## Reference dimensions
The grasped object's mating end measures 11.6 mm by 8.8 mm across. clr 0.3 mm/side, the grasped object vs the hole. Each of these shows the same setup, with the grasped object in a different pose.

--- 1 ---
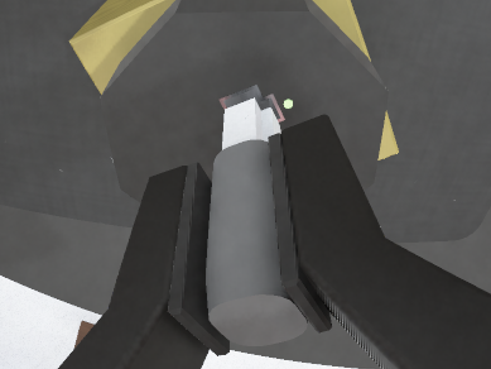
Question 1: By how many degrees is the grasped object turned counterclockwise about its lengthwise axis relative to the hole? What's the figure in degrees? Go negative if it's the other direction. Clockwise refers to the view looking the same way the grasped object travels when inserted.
0
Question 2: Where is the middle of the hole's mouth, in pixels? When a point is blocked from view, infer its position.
(250, 117)
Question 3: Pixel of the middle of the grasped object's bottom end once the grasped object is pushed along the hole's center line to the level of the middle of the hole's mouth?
(250, 117)
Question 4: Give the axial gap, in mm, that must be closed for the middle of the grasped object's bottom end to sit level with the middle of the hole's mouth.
3 mm

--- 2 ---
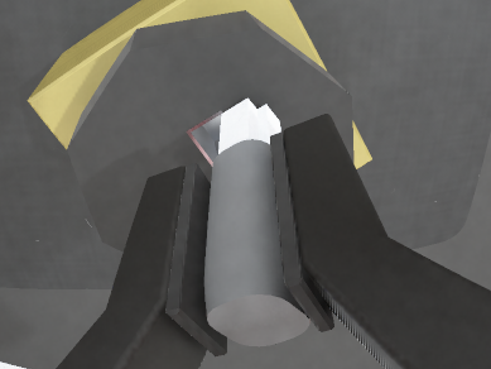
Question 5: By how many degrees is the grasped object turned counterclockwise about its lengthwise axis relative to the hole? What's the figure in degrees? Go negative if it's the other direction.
6
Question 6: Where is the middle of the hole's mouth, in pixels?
(220, 145)
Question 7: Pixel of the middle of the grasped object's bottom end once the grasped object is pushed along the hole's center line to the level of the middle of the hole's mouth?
(250, 123)
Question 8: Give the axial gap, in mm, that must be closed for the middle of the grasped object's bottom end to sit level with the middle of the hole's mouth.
1 mm

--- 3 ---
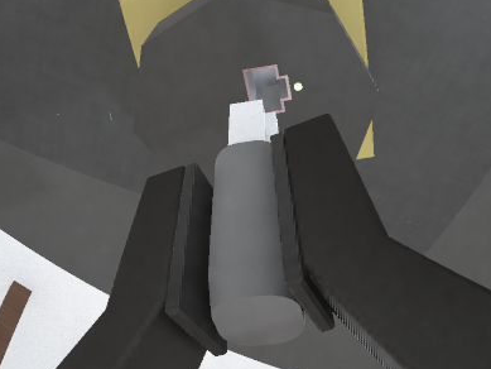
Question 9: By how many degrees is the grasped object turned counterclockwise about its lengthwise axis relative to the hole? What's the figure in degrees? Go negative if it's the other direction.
-1
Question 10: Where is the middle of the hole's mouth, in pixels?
(264, 91)
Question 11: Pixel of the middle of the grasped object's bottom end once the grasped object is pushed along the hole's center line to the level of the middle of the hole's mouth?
(254, 80)
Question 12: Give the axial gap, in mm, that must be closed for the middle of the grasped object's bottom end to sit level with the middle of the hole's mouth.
21 mm

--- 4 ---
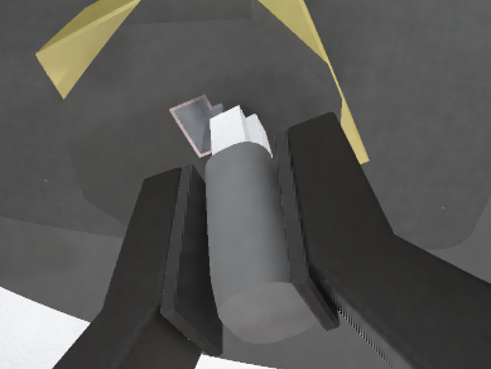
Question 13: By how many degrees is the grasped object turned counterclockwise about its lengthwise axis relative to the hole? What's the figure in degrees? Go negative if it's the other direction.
0
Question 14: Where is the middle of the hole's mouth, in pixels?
(201, 127)
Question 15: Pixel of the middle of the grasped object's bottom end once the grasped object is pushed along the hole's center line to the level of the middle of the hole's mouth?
(236, 128)
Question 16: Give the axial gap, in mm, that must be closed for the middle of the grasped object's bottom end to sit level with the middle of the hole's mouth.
2 mm

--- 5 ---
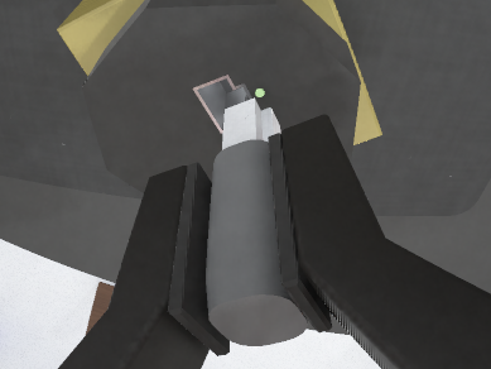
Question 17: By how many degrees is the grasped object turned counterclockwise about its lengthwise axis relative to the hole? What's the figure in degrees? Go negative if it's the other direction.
-1
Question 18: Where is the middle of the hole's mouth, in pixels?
(224, 105)
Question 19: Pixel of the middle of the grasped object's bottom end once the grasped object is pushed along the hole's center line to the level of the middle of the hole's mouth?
(251, 106)
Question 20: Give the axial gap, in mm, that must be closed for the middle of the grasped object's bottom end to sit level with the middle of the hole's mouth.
7 mm

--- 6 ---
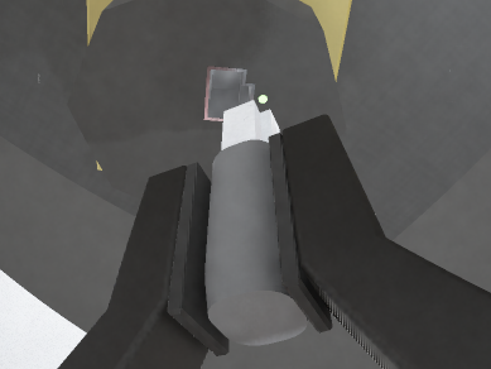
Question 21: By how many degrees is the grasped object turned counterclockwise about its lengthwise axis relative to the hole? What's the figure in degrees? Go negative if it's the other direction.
29
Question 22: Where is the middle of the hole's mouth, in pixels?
(224, 95)
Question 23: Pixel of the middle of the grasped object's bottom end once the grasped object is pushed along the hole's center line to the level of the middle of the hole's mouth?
(249, 105)
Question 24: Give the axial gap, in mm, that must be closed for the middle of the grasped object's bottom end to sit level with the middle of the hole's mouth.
10 mm

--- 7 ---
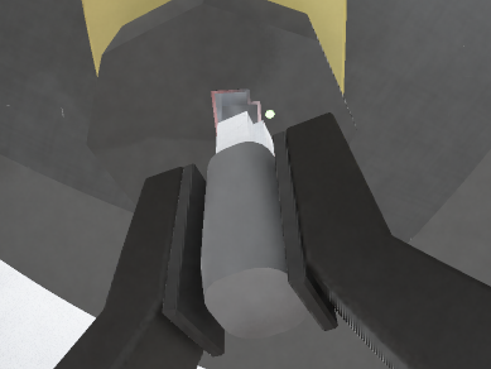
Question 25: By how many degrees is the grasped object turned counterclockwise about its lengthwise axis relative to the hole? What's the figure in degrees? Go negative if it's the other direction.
20
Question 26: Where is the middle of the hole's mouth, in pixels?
(232, 115)
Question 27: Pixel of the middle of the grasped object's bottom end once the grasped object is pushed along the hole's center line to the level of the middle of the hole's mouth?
(243, 114)
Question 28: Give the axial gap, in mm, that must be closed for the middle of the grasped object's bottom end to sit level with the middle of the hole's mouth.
10 mm
